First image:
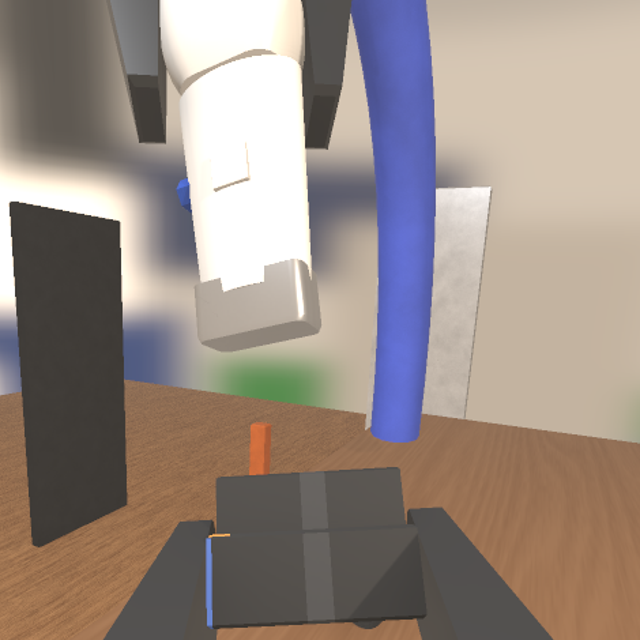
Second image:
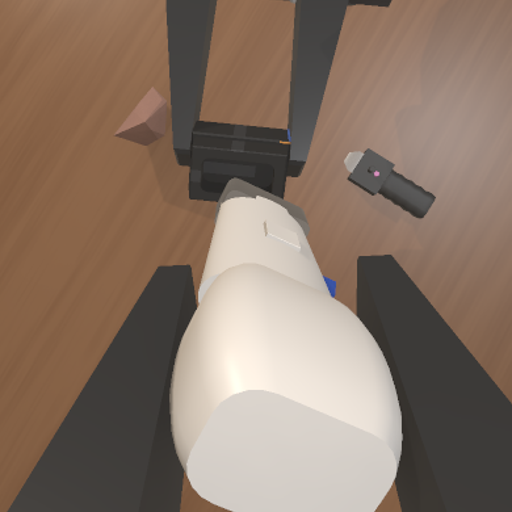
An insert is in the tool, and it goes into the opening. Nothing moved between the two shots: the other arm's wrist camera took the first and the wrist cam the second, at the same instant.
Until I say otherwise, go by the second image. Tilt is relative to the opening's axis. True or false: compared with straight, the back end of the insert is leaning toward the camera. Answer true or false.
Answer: true

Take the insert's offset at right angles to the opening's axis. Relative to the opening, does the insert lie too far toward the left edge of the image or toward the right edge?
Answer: It lies too far toward the right edge.

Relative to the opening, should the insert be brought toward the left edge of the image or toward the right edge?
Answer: It should be brought toward the left edge.

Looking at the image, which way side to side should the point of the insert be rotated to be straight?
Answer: Right

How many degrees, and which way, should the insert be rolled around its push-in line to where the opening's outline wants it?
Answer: 20.7° counterclockwise.

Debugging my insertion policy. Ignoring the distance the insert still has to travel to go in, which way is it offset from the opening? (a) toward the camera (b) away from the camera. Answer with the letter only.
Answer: a

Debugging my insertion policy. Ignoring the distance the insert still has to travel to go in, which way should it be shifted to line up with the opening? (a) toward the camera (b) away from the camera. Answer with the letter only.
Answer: b

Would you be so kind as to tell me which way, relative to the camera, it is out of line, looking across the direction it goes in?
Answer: Toward the camera

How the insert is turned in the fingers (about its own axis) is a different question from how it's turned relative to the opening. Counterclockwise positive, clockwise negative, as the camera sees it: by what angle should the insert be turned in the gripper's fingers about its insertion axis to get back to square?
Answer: 30.2°

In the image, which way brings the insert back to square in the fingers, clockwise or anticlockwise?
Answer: anticlockwise

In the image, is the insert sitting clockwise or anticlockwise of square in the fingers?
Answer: clockwise
